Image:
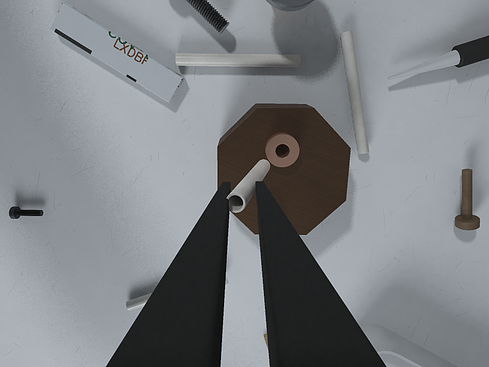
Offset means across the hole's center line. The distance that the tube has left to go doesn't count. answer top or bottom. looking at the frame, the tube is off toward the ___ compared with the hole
bottom
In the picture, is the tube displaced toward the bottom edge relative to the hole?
Yes
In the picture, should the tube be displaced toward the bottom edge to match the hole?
No
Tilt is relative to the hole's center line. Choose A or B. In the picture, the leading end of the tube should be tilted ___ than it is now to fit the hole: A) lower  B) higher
B
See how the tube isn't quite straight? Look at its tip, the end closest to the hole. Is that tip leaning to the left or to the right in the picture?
Right
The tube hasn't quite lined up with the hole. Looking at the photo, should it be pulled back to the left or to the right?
It should be pulled back to the right.
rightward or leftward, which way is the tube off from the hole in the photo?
leftward
